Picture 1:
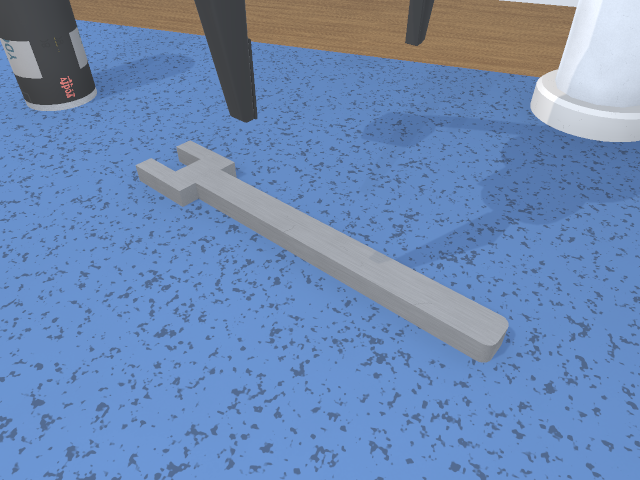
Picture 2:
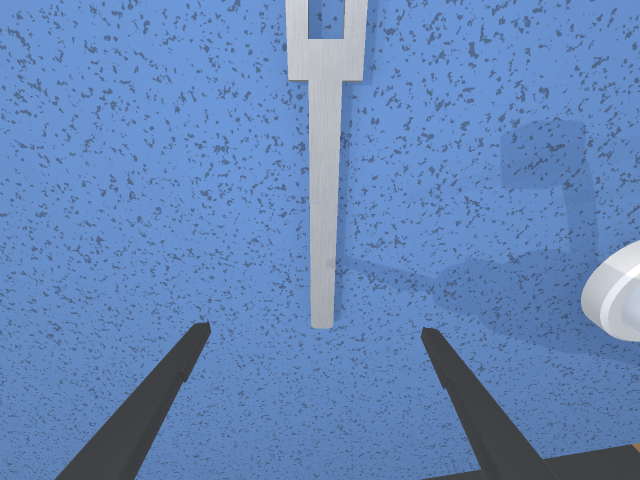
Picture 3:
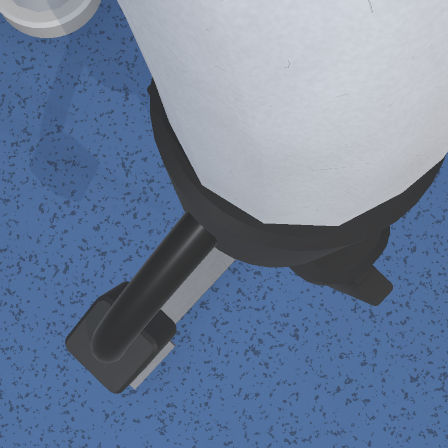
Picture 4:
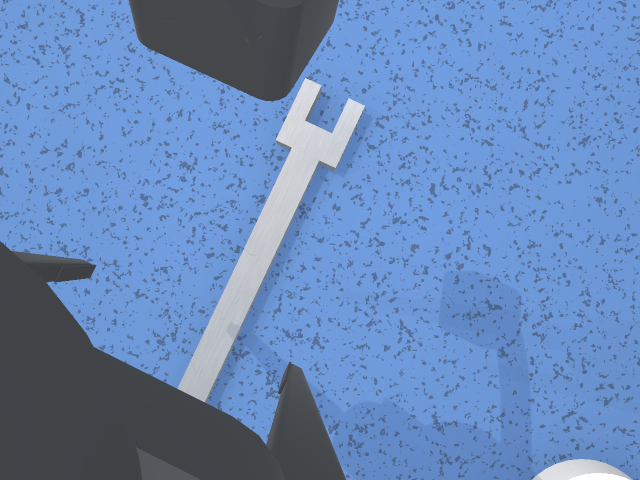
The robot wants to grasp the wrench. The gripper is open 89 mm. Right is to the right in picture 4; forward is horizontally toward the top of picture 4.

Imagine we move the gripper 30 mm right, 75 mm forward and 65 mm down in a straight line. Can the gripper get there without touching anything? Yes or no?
Yes
